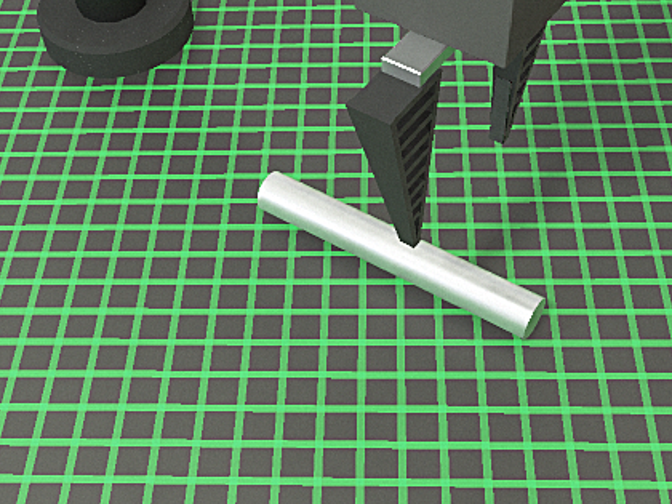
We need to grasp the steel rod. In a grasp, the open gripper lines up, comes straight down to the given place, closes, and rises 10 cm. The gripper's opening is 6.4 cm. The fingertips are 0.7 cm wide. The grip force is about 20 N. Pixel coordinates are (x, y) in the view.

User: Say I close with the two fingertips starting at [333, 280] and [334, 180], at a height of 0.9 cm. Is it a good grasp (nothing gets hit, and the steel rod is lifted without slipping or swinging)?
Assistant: No.
